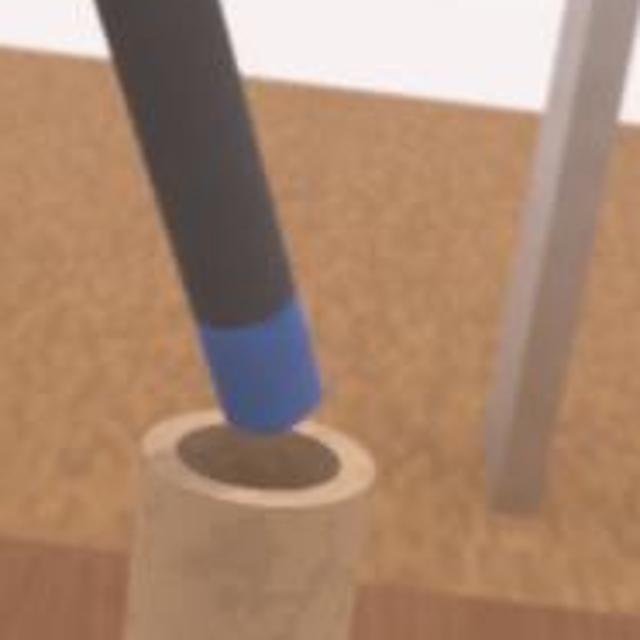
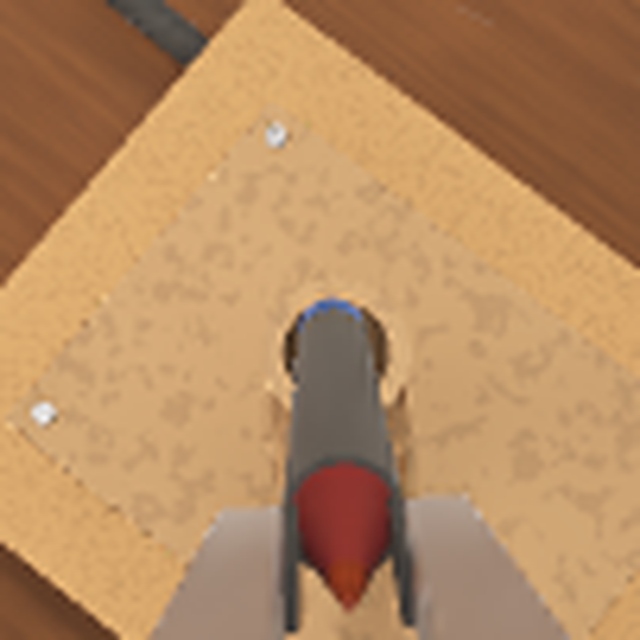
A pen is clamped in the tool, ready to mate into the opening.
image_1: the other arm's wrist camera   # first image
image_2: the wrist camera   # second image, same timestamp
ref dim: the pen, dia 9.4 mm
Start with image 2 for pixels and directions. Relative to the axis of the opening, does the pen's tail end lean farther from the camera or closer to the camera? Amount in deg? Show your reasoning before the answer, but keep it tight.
Lower end at (332, 331)
50 mm back along its center line: (336, 393)
If it were straight, that would be at (328, 191)
The difference has a component of 188.2 px closer to the camera
At about 8.93 px/mm, that's 188.2 / 8.93 = 21.1 mm
Its tail end leans asin(21.1 / 50) = 25° that way, so its lower end points farther from the camera
So: 25° closer

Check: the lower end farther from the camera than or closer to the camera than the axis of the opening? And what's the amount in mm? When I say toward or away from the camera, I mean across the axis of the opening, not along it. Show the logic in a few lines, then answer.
Image 2: lower end at (332, 331), opening at (336, 351)
Image 1: lower end at (274, 408), opening at (258, 455)
Let g be the gap along the axis, d the offset away from image 2's camera, and s the offset to the right in image 2
s ≈ -0.5 mm
In image 2 it looks 2.8 mm out along the axis: 0.29 g + 0.96 d = 2.8
In image 1 it looks 4.5 mm out along the axis: 0.92 g + 0.26 d - 0.31 s = 4.5
Solving: g = 4.3 mm, d = 1.6 mm
So: 1.6 mm farther
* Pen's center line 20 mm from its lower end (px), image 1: (221, 224)
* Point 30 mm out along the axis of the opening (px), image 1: (298, 131)
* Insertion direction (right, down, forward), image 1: [-0.11, 0.90, 0.41]
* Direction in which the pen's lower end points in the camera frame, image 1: [0.23, 0.74, 0.63]
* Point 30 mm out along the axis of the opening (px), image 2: (335, 281)
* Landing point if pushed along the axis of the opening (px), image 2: (332, 340)
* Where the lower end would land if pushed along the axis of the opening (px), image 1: (269, 450)
